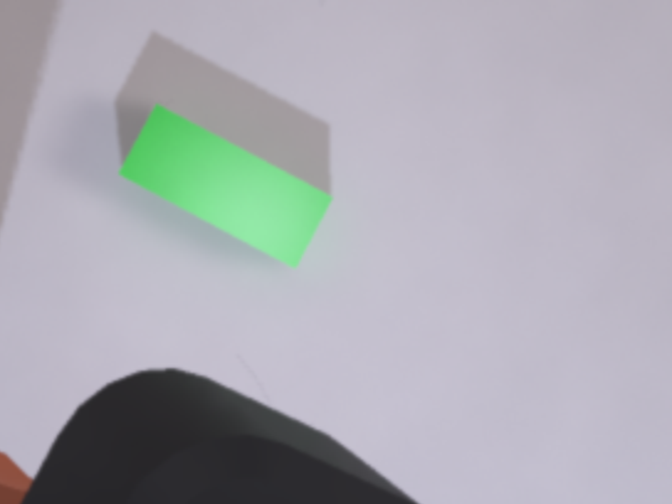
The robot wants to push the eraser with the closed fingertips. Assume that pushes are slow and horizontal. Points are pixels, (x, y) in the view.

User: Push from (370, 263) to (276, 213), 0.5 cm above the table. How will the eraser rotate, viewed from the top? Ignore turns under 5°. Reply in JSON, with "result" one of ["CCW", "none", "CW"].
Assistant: {"result": "none"}
